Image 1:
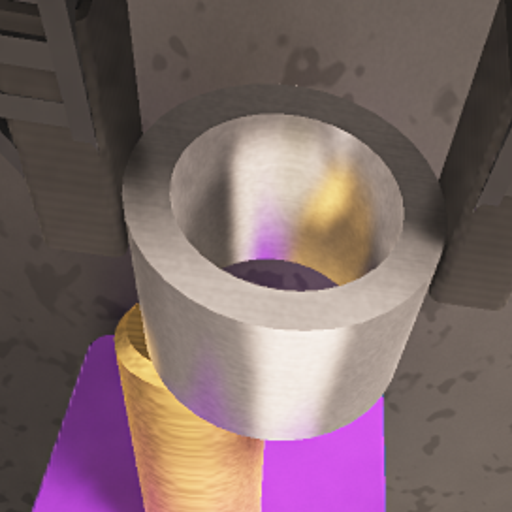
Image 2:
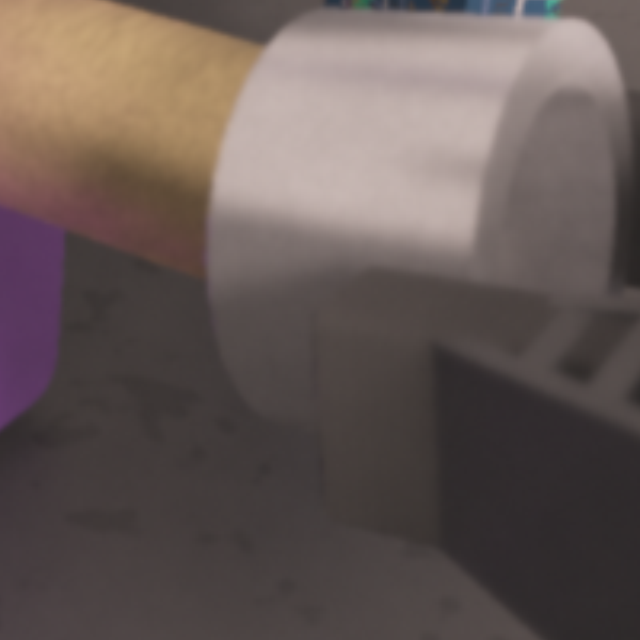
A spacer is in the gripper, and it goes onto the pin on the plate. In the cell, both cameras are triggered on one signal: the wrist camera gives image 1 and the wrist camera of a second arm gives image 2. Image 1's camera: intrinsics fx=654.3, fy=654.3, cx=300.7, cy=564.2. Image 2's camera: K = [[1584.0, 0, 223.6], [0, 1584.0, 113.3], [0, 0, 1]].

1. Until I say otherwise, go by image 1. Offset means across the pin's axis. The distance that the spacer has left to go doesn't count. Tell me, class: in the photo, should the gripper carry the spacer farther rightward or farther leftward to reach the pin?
It should carry it farther leftward.
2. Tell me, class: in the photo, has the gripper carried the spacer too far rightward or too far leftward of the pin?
It has carried it too far rightward.
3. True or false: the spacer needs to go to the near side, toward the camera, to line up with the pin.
False
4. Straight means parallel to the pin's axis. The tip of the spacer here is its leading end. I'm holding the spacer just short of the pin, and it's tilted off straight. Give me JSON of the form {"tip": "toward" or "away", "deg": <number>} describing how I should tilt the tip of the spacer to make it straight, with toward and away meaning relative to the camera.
{"tip": "toward", "deg": 12.7}
